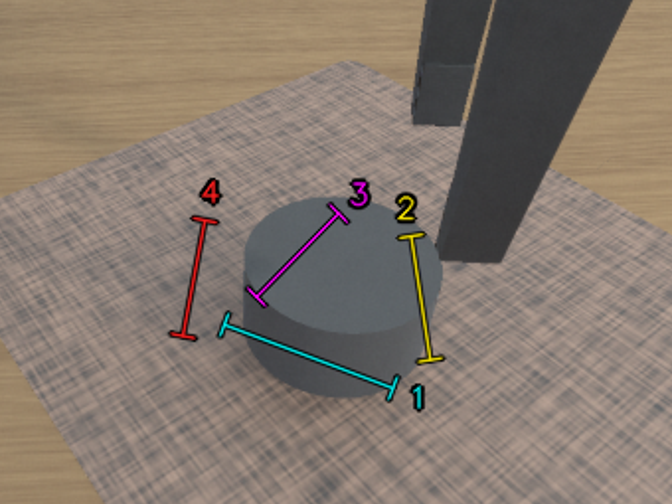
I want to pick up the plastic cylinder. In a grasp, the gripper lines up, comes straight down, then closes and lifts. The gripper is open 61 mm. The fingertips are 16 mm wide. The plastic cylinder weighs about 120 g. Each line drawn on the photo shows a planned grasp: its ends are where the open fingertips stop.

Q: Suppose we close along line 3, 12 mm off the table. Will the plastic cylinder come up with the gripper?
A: No.
